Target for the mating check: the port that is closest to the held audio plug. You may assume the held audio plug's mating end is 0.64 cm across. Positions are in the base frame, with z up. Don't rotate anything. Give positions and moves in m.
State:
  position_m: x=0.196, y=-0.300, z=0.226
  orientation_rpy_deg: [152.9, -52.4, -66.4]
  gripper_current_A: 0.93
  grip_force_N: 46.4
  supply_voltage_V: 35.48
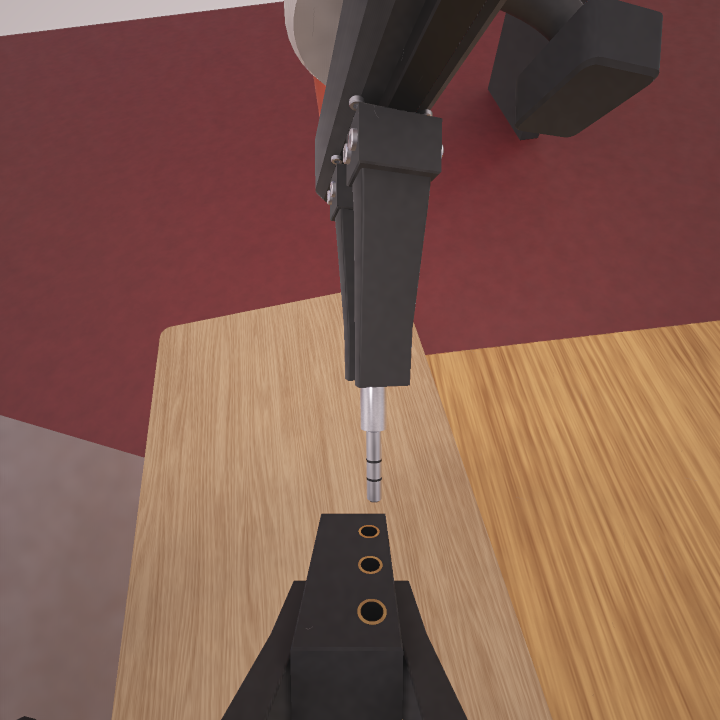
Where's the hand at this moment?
x=0.196, y=-0.300, z=0.226
